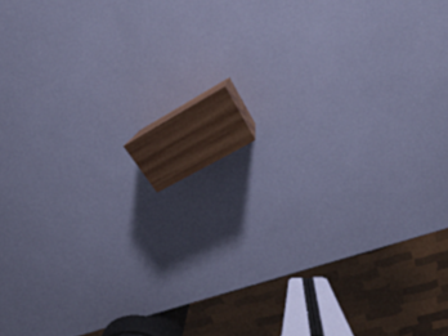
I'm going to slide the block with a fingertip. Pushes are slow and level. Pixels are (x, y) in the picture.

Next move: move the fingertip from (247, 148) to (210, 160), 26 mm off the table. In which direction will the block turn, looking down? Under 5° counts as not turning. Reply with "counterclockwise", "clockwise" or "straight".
straight
